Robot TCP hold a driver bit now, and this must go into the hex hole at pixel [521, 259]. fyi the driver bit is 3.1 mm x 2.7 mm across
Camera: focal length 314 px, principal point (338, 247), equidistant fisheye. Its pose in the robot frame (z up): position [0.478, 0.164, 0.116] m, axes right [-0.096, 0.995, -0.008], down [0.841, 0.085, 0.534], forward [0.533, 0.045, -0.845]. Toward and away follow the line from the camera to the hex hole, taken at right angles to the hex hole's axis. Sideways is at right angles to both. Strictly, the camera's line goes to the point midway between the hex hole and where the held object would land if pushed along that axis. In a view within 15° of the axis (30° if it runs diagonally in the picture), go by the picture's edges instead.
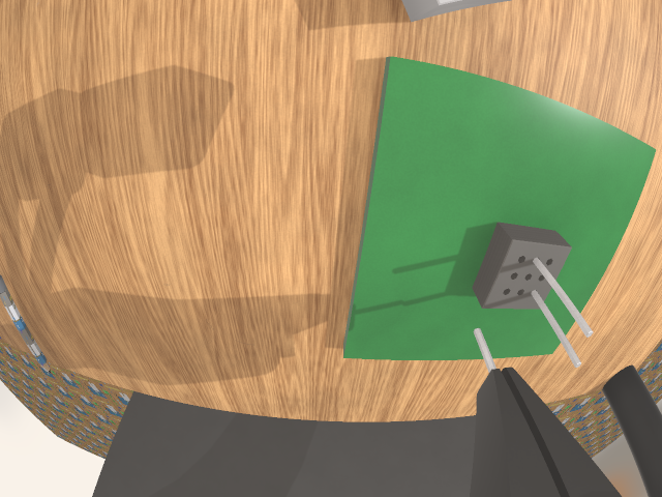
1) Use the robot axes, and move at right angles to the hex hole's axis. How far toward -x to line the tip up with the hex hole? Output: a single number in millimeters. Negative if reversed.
+27.6
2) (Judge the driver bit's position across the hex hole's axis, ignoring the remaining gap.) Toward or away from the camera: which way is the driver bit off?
Away from the camera
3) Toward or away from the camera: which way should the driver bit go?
Toward the camera
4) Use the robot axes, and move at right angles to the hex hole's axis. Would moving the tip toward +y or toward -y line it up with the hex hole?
+y
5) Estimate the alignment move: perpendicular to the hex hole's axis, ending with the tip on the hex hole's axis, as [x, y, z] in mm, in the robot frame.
[-27.6, 15.1, 0.0]
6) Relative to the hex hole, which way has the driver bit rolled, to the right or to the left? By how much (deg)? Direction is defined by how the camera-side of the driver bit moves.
Hard to tell from this view: probably between 40 degrees left and 5 degrees right. I'd look again from closer, or from another side.
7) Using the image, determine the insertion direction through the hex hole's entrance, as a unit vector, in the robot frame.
[0.00, 0.00, -1.00]
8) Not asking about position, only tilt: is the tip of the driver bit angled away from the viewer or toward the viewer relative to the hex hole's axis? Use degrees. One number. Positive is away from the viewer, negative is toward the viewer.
0
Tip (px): (476, 330)
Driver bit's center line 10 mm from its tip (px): (484, 349)
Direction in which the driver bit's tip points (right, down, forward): [0.01, -0.53, 0.85]
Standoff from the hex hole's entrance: 12.0 mm
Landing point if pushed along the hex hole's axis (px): (468, 309)
